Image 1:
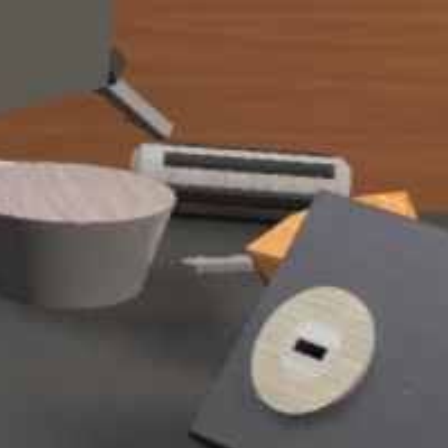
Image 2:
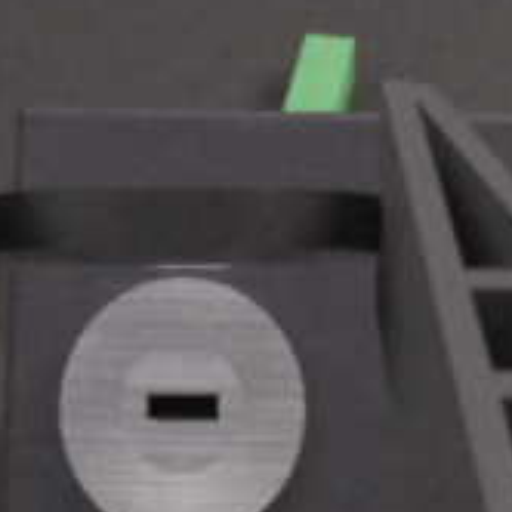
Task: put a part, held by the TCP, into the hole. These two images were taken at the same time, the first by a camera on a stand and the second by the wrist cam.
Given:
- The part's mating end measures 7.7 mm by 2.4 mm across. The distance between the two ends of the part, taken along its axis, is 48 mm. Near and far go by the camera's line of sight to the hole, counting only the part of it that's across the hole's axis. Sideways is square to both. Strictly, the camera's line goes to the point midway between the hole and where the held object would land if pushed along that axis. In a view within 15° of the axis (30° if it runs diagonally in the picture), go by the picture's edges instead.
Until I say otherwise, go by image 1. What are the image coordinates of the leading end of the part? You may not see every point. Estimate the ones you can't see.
[163, 134]
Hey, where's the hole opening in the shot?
[310, 349]
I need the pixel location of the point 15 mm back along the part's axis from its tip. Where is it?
[114, 92]
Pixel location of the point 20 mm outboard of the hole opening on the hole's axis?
[257, 307]
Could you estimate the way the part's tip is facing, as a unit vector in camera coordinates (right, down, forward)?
[0.55, 0.34, 0.77]
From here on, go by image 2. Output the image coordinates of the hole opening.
[182, 406]
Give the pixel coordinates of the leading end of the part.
[181, 253]
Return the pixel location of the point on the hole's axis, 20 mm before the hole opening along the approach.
[182, 413]
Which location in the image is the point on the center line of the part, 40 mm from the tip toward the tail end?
[181, 225]
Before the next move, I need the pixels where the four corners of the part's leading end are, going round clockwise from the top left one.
[168, 237], [195, 237], [195, 268], [167, 268]
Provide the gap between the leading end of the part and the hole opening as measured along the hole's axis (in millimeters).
63 mm
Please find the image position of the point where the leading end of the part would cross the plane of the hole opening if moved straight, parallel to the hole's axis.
[181, 277]
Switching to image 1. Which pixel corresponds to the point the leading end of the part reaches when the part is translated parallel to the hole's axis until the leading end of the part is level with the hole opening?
[341, 289]
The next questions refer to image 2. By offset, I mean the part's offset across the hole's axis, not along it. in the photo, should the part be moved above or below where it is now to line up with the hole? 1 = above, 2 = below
2
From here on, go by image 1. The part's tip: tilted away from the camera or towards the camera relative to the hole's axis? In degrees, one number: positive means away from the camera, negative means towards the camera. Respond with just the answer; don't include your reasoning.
0
